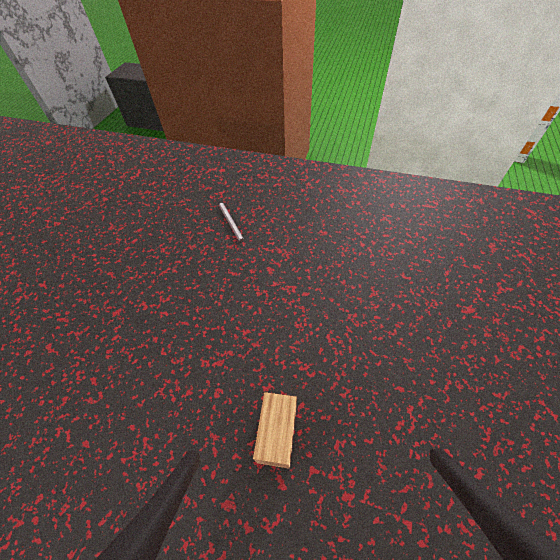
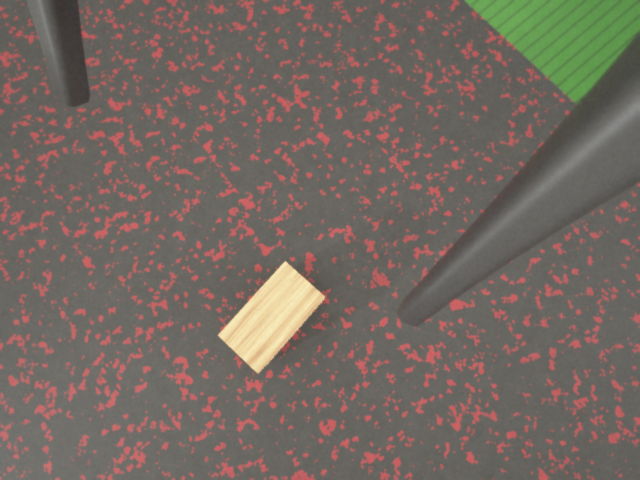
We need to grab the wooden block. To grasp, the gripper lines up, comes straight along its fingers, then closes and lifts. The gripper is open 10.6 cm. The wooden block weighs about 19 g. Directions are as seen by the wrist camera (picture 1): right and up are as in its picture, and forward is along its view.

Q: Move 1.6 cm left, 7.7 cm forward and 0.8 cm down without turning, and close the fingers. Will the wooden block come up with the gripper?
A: Yes.
